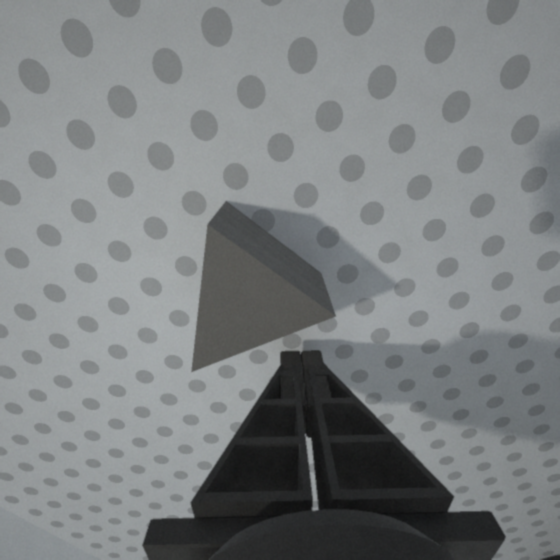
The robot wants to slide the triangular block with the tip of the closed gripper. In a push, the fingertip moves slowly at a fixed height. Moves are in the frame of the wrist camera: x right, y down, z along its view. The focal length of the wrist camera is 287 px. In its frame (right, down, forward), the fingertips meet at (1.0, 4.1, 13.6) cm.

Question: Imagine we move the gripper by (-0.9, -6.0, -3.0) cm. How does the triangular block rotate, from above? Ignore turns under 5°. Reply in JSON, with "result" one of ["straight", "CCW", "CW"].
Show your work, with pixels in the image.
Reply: The push goes from (300, 365) to (282, 228).
In the image, it goes mostly up.
The center of mass is at (249, 286). Projected to the push's height, it's at (250, 278).
The push's line passes right of the center of mass.
Pushing up, right of the center of mass, turns it counterclockwise.
Answer: {"result": "CCW"}

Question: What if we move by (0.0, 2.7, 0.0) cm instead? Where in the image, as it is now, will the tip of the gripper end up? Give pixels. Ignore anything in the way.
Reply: (301, 422)
